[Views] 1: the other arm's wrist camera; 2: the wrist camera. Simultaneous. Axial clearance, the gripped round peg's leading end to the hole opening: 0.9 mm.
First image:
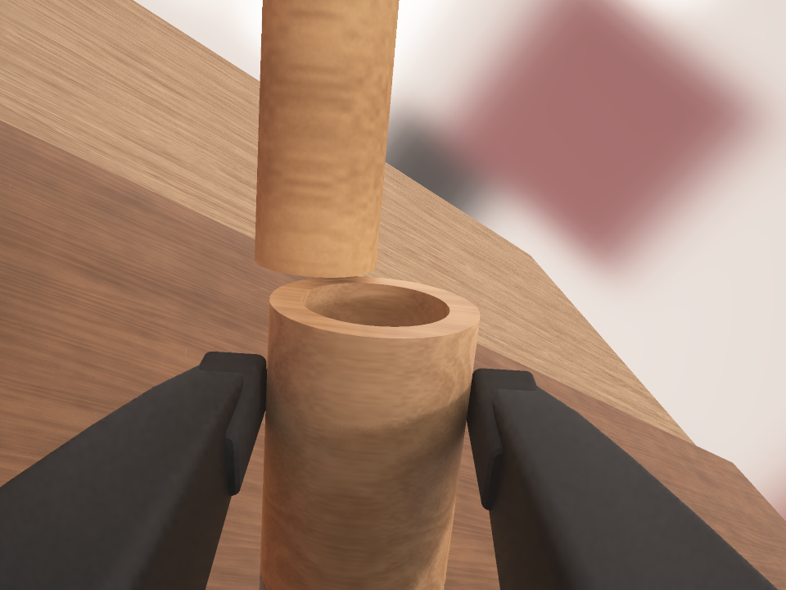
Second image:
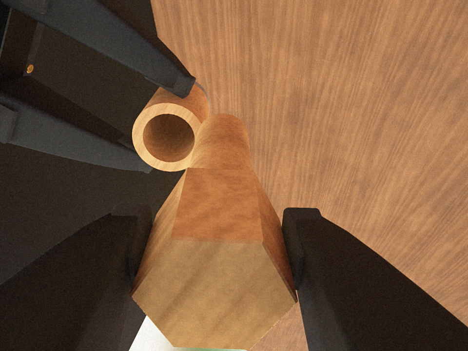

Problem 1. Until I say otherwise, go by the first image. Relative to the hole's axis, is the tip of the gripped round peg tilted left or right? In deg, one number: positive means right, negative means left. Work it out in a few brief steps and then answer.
Tip at [316, 261]
30 mm back along its center line: [326, 91]
If it were straight, that would be at [325, 91]
The difference has a component of 0.7 px right
At about 5.88 px/mm, that's 0.7 / 5.88 = 0.1 mm
Its tail end leans asin(0.1 / 30) = 0° that way
So: 0
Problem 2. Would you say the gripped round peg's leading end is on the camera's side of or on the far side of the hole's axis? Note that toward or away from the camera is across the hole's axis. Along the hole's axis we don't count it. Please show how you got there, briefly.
The first image: tip at [316, 261], hole at [375, 302]
The second image: tip at [222, 138], hole at [168, 138]
Let g be the gap along the axis, d the offset away from the first image's camera, and s the offset to the right in the first image
s ≈ -10.4 mm
In the first image it looks 6.6 mm out along the axis: 0.96 g + 0.28 d + 0.02 s = 6.6
In the second image it looks 21.3 mm across the axis (right is positive): 1.0 d - 0.01 s = 21.3
Solving: g = 0.9 mm, d = 21.2 mm
So: far side
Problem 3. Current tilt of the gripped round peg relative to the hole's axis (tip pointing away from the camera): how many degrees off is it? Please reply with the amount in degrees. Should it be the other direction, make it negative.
1
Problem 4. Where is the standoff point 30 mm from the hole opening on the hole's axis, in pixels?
[392, 96]
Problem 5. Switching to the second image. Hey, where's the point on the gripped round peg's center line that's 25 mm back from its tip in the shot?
[221, 161]
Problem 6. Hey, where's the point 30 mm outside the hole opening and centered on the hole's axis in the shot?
[157, 168]
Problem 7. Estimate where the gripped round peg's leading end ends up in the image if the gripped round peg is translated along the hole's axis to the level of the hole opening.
[222, 137]
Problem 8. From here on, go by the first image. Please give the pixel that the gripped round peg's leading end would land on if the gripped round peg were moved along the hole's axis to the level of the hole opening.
[315, 266]
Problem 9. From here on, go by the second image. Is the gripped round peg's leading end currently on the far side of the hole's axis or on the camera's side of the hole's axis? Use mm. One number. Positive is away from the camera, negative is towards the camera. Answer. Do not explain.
-6.0
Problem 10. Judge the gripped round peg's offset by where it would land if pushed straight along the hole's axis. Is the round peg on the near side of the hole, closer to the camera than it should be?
Yes
